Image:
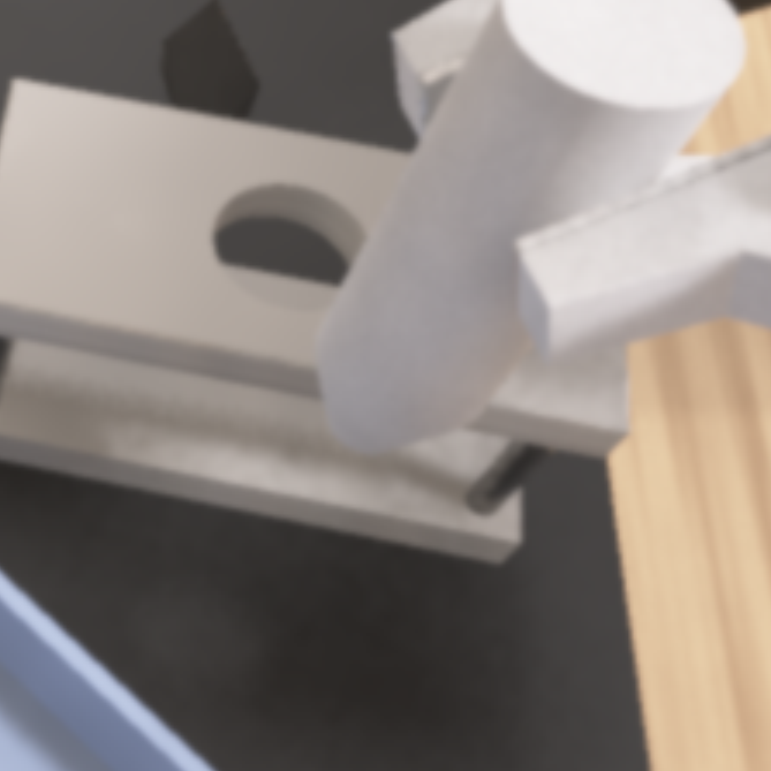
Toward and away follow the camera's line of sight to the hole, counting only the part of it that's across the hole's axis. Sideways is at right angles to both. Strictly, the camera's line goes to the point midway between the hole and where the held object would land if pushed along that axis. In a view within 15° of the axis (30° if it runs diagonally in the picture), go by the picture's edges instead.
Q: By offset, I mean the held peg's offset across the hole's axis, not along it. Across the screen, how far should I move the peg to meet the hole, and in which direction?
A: 19 mm to the left

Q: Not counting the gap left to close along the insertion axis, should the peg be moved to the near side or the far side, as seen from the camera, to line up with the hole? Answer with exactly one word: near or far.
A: far
